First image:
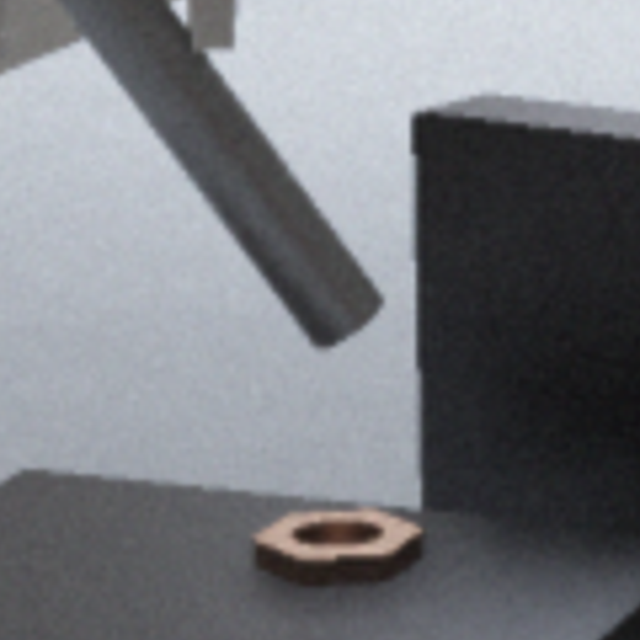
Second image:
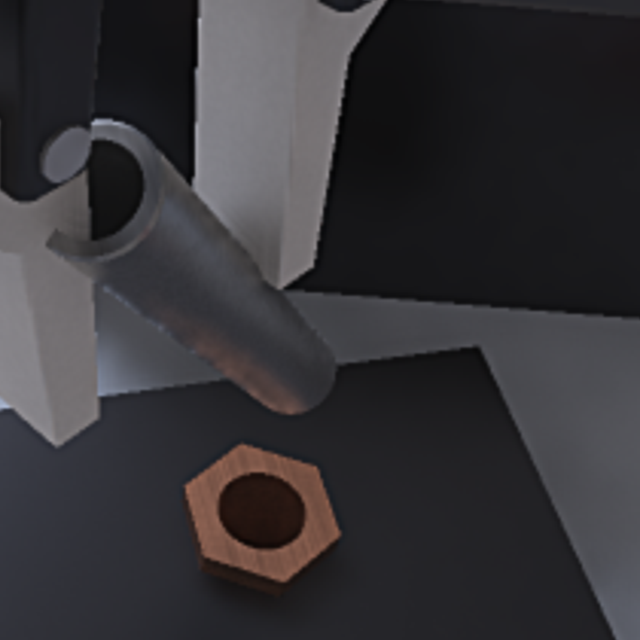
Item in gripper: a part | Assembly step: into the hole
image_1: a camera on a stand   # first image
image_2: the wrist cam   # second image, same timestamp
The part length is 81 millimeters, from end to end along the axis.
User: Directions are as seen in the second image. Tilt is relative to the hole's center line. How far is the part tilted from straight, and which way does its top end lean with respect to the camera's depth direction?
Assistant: 31 degrees, top end toward the camera

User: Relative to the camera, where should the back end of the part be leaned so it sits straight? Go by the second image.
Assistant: Away from the camera

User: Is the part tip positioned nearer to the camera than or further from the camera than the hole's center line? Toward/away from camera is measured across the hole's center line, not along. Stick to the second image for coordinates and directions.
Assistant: Further

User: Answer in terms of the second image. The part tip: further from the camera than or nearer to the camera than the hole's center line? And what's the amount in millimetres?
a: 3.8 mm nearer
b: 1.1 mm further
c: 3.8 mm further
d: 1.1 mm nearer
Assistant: c

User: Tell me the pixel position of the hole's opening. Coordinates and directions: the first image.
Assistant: (337, 533)

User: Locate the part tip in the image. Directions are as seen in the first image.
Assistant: (348, 322)

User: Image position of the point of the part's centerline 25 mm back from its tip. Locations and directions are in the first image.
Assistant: (243, 178)

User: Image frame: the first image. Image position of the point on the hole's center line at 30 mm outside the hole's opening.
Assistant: (331, 322)

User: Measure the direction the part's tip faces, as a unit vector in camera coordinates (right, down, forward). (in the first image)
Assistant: [0.55, 0.74, 0.39]

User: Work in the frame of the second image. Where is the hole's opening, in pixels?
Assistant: (261, 510)

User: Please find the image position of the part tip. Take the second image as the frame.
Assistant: (291, 369)

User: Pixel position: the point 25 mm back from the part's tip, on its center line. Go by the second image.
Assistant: (250, 331)

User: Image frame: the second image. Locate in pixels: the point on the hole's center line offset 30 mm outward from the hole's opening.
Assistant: (294, 390)

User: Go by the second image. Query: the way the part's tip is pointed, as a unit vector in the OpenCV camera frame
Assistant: [0.31, 0.23, 0.92]

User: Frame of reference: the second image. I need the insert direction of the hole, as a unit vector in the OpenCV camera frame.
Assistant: [-0.06, 0.64, 0.76]

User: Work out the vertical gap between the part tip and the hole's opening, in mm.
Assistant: 29.3

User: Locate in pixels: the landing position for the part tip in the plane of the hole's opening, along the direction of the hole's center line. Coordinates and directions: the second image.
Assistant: (260, 487)

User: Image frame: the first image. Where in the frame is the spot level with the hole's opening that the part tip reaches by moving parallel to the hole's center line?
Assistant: (355, 526)
